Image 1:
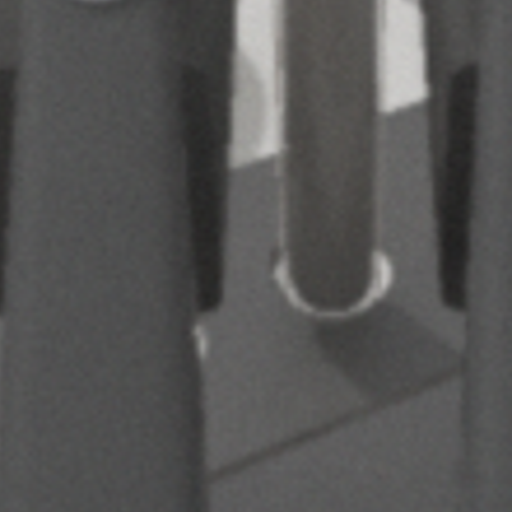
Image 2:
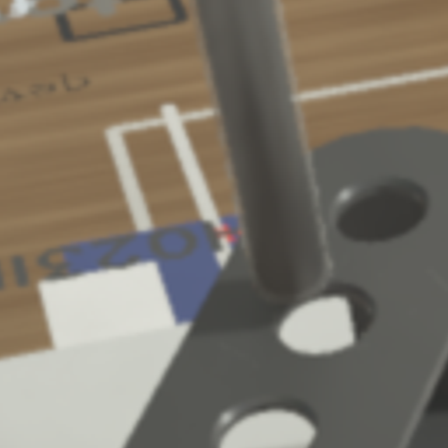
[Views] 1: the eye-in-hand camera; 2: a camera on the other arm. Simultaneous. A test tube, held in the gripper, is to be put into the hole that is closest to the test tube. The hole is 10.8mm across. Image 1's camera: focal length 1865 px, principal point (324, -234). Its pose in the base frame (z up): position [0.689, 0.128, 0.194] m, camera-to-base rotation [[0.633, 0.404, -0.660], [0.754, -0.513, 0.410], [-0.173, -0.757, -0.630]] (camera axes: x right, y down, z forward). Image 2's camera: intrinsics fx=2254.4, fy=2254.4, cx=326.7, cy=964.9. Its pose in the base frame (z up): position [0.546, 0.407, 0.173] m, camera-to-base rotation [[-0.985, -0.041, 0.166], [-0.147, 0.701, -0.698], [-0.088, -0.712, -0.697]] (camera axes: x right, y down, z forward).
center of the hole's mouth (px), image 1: (333, 264)
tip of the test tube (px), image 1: (331, 287)
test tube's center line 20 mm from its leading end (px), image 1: (330, 134)
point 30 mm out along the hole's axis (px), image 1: (335, 28)
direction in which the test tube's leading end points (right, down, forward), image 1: [0.01, 0.82, 0.58]
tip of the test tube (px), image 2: (292, 281)
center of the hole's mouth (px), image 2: (324, 317)
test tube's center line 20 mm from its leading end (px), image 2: (260, 127)
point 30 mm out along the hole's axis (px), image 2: (277, 84)
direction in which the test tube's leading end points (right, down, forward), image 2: [0.16, 0.58, 0.80]
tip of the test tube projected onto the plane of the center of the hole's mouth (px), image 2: (296, 299)
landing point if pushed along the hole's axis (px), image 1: (331, 305)

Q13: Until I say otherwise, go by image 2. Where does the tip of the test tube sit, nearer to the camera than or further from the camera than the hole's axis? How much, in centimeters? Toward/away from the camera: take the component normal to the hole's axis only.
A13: 0.41 cm further

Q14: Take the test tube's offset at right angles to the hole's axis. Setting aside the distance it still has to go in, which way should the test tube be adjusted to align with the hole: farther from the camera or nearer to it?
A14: Nearer

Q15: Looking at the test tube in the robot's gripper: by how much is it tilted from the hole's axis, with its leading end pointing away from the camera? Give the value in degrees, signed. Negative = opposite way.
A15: -1
